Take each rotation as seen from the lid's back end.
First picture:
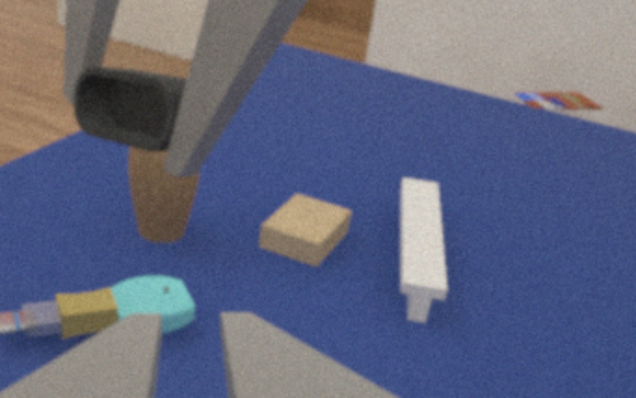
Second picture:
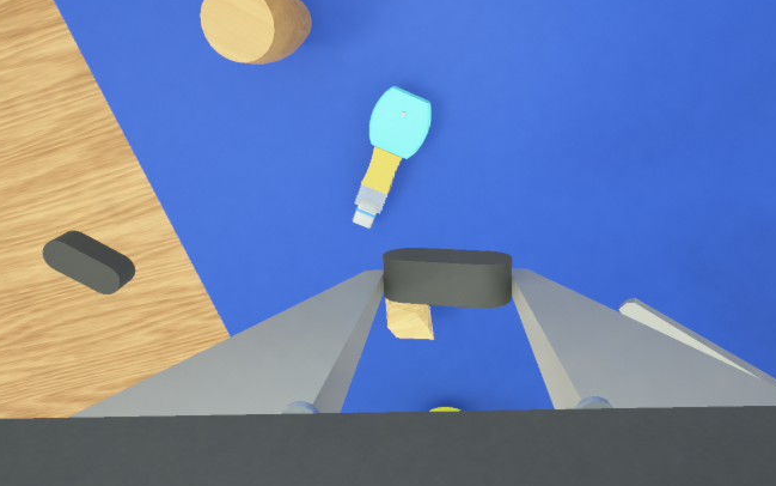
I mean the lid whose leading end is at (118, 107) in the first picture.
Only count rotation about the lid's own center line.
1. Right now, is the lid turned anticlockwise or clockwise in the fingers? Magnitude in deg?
14.7° clockwise
